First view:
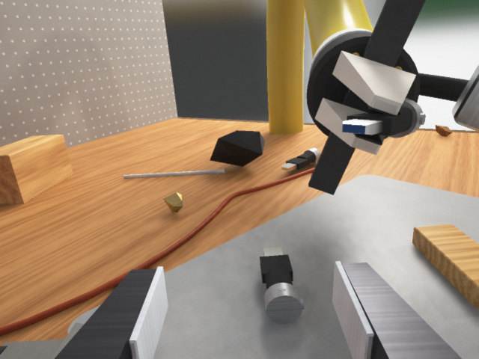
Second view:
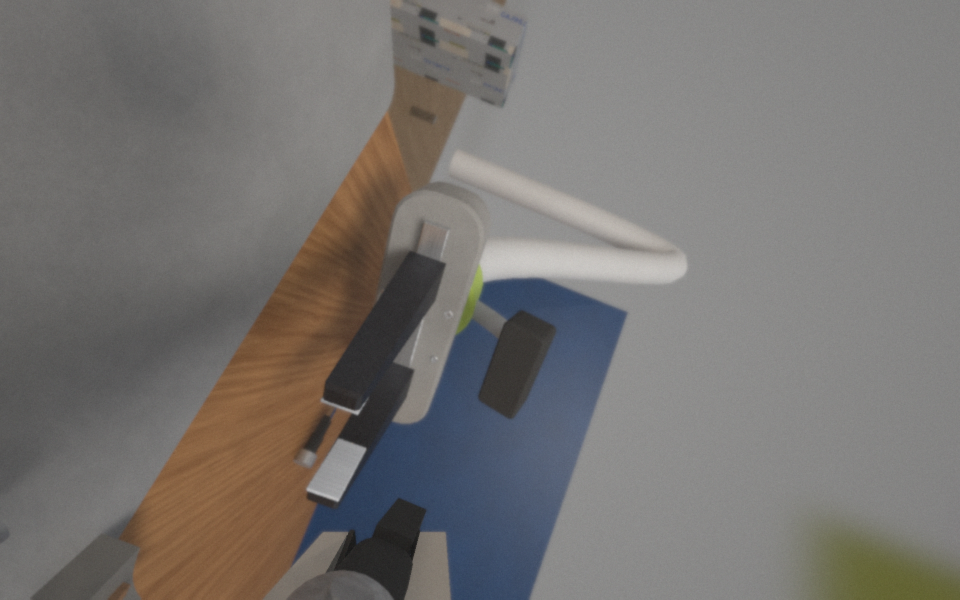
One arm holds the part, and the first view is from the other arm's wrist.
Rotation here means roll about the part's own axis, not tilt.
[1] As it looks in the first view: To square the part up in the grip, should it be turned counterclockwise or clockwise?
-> clockwise
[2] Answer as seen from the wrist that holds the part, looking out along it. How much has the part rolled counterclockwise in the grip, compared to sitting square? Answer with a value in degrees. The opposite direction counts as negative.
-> -21
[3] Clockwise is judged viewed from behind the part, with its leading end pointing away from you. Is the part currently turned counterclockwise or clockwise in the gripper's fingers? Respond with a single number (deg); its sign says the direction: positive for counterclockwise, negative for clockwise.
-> -21
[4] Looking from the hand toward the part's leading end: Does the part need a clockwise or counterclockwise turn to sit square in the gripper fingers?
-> counterclockwise
